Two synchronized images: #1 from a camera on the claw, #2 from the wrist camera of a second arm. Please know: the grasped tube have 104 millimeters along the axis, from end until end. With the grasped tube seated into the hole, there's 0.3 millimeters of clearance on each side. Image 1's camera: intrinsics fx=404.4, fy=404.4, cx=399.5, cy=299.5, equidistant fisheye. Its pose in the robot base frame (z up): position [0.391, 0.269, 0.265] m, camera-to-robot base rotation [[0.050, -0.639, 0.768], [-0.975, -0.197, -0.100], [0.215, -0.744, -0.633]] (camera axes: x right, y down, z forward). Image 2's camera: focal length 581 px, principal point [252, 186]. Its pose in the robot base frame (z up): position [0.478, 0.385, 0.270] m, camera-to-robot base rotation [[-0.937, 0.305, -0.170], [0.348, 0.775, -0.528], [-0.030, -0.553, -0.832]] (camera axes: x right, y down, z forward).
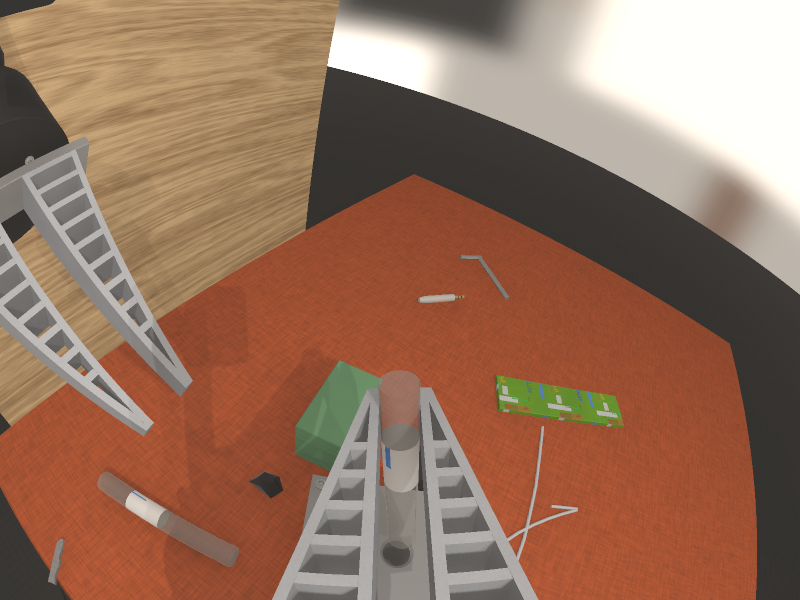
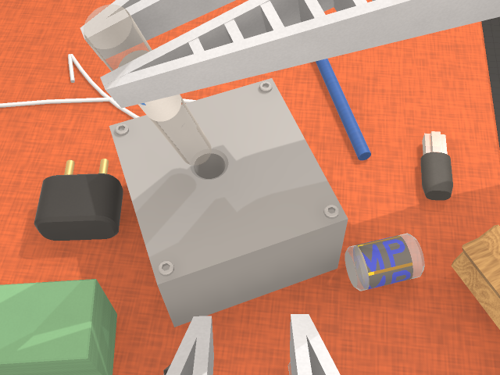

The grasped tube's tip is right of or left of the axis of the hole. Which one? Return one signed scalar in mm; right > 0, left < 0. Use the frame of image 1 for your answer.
0.1

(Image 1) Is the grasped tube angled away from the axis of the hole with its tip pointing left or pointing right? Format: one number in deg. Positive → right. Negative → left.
13

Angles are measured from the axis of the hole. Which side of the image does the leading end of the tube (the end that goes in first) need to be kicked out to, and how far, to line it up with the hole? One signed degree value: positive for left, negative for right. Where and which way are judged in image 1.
13°

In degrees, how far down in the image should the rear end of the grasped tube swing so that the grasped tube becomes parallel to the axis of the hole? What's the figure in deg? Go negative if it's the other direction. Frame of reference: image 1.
13

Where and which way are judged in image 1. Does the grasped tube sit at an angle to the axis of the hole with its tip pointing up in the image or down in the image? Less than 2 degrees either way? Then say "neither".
Down

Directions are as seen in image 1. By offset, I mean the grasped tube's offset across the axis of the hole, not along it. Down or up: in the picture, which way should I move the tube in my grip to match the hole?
down

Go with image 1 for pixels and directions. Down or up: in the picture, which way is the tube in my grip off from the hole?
up
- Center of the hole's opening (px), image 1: [397, 552]
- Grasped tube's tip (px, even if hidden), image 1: [402, 538]
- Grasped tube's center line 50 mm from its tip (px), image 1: [401, 481]
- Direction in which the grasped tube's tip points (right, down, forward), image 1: [0.01, 0.89, 0.46]
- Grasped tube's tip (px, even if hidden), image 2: [196, 151]
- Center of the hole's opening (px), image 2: [209, 163]
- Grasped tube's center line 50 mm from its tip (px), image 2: [164, 105]
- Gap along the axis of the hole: 12.6 mm
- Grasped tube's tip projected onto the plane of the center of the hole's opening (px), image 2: [199, 167]
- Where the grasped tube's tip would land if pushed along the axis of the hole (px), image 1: [397, 544]
